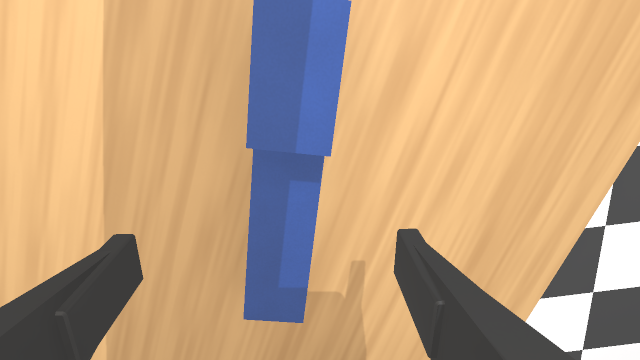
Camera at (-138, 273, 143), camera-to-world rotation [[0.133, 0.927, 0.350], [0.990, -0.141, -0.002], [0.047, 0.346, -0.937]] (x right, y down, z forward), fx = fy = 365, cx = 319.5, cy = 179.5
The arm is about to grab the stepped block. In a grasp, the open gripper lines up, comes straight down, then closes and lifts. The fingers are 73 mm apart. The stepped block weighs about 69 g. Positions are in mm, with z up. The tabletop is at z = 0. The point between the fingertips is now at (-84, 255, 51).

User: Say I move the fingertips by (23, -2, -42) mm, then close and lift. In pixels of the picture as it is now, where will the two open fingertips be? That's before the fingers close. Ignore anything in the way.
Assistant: (195, 248) and (370, 245)

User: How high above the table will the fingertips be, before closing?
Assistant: 9 mm

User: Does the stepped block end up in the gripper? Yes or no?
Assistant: Yes

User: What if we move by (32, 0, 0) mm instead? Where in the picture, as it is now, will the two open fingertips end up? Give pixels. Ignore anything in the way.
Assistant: (171, 343) and (401, 336)

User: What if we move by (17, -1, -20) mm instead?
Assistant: (176, 267) and (382, 262)
